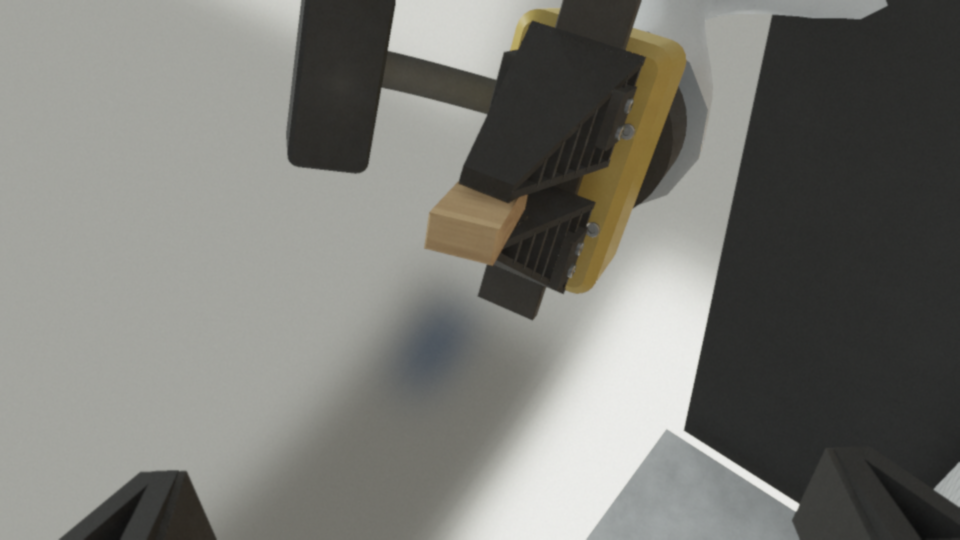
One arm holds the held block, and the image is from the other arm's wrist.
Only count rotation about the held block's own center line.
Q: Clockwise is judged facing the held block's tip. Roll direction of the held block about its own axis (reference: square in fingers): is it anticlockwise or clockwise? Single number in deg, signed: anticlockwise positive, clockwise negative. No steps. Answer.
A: 5.3
